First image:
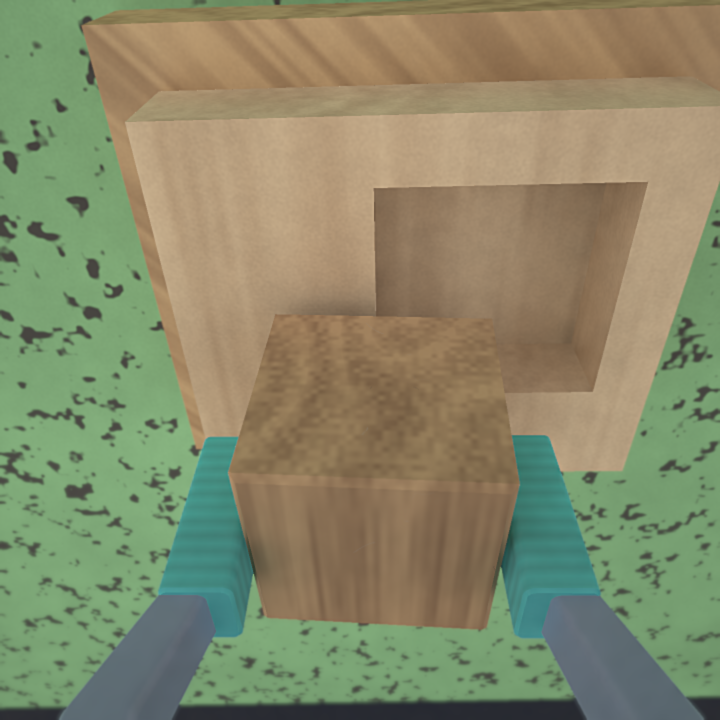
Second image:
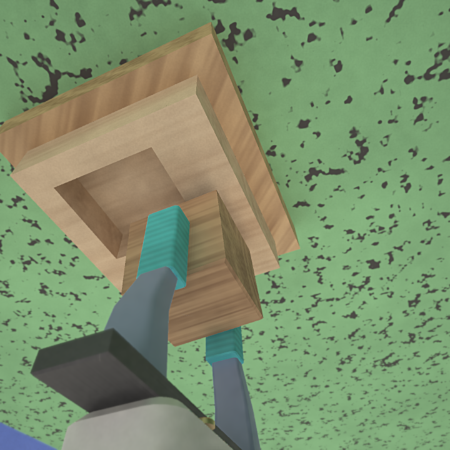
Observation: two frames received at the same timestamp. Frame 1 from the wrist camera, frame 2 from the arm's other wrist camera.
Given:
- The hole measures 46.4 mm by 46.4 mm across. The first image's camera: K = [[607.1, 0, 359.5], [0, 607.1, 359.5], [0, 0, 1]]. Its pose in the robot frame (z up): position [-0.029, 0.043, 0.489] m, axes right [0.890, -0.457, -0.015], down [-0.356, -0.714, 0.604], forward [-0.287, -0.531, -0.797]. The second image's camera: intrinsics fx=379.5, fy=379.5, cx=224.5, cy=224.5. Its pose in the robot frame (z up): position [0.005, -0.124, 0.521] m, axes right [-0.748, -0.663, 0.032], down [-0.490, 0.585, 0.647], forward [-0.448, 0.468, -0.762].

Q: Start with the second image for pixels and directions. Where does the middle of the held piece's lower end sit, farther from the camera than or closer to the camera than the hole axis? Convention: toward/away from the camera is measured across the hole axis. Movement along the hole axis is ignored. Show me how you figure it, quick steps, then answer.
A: The second image: leading end at (193, 236), hole at (131, 209)
The first image: leading end at (382, 392), hole at (495, 301)
Let g be the gap along the axis, d the offset away from the second image's camera, and s the offset to the right in the second image
s ≈ 28.3 mm
In the second image it looks 5.1 mm out along the axis: 0.63 g + 0.77 d - 0.1 s = 5.1
In the first image it looks 10.9 mm out along the axis: 0.55 g - 0.69 d + 0.48 s = 10.9
Solving: g = 4.0 mm, d = 7.1 mm
Final answer: farther
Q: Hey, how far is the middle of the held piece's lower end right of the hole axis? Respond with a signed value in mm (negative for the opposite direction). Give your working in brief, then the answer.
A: Leading end at (193, 236), hole at (131, 209)
Gap along the axis ≈ 4.0 mm
Pushed straight in, it lands at (193, 230)
Its miss has a component of 63.7 px right
Scale that way ≈ 2.25 px/mm
Offset = 63.7 / 2.25 = 28.3 mm
Final answer: 28.3
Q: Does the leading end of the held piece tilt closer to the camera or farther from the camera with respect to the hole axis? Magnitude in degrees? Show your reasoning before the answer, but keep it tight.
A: Leading end at (193, 236)
30 mm back along its center line: (195, 288)
If it were straight, that would be at (190, 287)
The difference has a component of 0.8 px farther from the camera
At about 1.68 px/mm, that's 0.8 / 1.68 = 0.5 mm
Its tail end leans asin(0.5 / 30) = 1° that way, so its leading end points closer to the camera
Final answer: 1° closer
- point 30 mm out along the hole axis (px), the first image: (527, 404)
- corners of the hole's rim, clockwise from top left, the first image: (373, 188), (648, 181), (593, 391), (377, 394)
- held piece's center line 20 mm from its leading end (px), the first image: (378, 466)
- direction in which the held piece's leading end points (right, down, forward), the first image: [0.07, -0.64, 0.76]
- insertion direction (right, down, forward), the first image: [0.02, -0.60, 0.80]
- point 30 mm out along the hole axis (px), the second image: (119, 258)
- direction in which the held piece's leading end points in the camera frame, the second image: [-0.10, -0.67, 0.74]
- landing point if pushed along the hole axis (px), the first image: (382, 379)
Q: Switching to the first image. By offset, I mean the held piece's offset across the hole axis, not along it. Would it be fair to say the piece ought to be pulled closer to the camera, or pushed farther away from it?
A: pulled
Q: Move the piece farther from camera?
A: No
